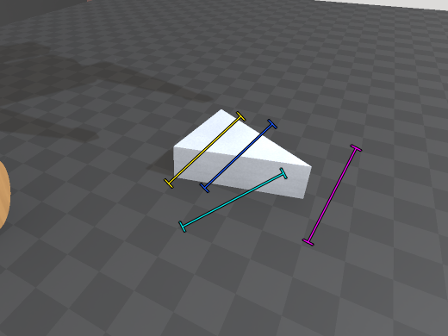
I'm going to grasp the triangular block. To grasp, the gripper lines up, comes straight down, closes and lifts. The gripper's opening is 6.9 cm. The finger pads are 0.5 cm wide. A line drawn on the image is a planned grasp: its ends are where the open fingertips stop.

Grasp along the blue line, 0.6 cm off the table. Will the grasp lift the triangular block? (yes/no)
yes
